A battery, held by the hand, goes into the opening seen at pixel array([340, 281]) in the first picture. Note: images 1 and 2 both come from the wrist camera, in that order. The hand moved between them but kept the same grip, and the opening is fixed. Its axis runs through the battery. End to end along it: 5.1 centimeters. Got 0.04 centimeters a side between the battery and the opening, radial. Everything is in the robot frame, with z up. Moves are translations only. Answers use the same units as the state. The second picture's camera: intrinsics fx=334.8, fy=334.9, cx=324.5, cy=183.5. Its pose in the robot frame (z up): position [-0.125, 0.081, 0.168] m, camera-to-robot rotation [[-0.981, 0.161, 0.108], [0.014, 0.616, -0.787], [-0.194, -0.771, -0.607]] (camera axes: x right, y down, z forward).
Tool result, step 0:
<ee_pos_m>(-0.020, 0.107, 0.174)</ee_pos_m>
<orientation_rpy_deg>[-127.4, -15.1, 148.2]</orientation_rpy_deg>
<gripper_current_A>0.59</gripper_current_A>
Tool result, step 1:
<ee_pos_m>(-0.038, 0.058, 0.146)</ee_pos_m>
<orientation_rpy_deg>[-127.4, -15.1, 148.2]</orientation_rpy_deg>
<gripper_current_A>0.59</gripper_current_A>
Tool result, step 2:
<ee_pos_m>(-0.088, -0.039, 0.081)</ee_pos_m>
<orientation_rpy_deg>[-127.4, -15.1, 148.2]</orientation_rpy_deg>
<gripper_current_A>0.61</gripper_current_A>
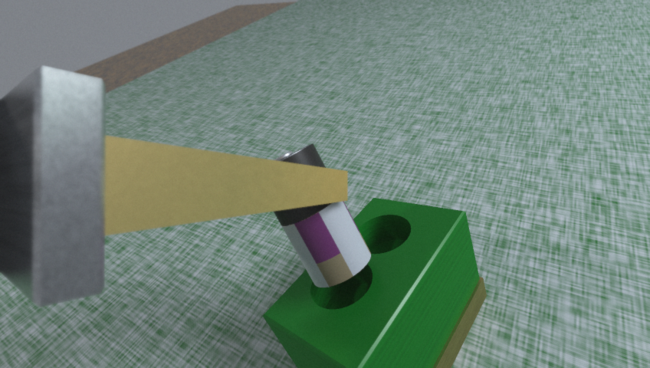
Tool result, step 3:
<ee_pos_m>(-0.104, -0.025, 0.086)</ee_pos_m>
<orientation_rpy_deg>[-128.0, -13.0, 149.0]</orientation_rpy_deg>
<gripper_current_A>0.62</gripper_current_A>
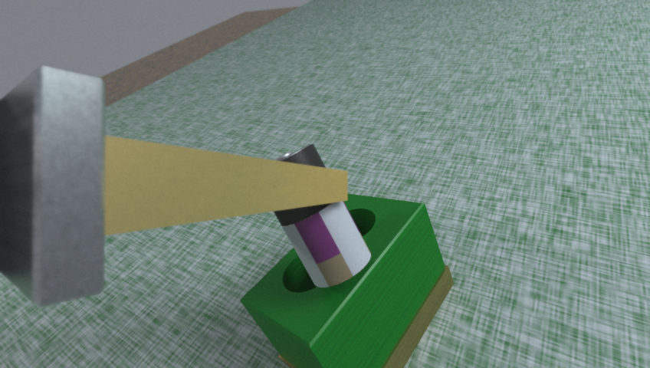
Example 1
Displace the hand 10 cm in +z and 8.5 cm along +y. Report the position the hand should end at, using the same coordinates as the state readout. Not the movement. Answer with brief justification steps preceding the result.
Now at (-0.104, -0.025, 0.086)
Move by (0.000, 0.085, 0.100)
x: -0.104 + 0.000 = -0.104
y: -0.025 + 0.085 = 0.060
z: 0.086 + 0.100 = 0.186
So: (-0.104, 0.060, 0.186)
